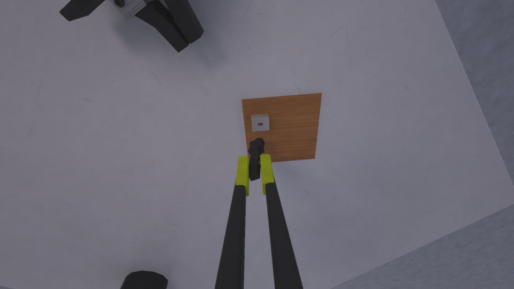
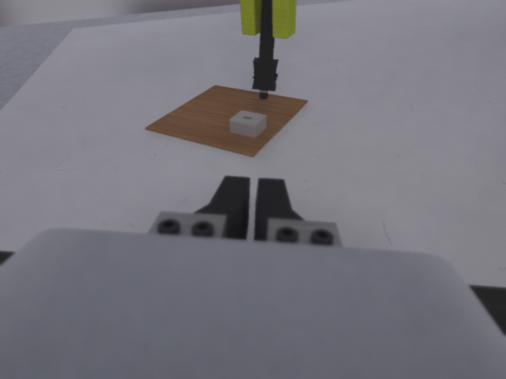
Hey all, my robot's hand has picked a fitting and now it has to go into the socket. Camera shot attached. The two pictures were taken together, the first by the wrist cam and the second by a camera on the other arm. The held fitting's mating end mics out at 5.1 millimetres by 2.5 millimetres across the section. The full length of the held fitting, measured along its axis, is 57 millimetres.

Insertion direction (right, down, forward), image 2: [0.05, 0.79, 0.61]
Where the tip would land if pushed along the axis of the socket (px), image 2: (263, 110)

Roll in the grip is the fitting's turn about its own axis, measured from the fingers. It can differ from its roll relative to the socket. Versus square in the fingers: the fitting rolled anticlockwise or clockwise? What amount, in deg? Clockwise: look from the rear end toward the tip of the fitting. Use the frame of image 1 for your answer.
Unclear from this view: probably between 13° clockwise and 31° anticlockwise. I'd look again from closer, or from another side.
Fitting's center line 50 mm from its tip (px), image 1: (254, 171)
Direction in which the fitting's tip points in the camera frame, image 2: [-0.04, 0.76, 0.65]
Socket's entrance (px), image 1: (260, 124)
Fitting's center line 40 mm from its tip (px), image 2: (268, 26)
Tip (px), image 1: (257, 139)
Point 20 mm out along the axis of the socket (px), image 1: (261, 133)

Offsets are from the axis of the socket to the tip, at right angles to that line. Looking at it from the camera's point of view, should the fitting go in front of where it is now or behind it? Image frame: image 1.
front

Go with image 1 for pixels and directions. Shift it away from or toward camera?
Toward

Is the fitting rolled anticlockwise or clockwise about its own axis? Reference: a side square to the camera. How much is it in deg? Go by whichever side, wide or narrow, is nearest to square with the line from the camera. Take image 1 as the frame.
Can't tell exactly from this view: somewhere between 9° anticlockwise and 60° anticlockwise. I'd look again from closer, or from another side.
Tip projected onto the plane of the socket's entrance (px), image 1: (257, 135)

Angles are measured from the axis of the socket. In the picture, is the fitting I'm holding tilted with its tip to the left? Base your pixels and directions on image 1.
No

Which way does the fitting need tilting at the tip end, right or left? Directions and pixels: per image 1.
Left
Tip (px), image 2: (263, 98)
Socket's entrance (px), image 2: (247, 117)

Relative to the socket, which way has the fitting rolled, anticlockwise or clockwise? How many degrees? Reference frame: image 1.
Hard to tell from this view: probably between 5° clockwise and 39° anticlockwise. A closer look or another angle would help.

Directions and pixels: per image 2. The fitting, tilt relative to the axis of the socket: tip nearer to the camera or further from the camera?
Further
